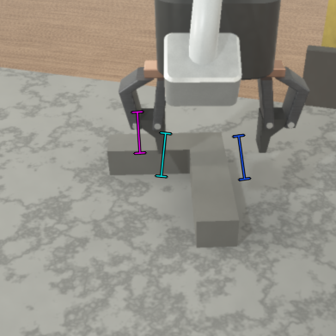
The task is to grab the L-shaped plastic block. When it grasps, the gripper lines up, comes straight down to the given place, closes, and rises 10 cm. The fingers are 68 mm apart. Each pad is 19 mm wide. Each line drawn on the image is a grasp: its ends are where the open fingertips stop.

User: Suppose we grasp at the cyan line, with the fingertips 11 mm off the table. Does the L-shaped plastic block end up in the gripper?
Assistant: Yes
